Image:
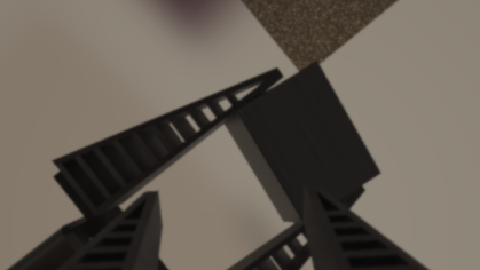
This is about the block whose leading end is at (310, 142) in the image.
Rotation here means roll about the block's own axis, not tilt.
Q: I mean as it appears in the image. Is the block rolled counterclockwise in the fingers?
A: no
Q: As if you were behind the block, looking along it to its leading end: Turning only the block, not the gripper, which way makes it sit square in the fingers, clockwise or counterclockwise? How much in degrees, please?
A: clockwise, 5°
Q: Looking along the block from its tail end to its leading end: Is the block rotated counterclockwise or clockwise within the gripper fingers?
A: counterclockwise
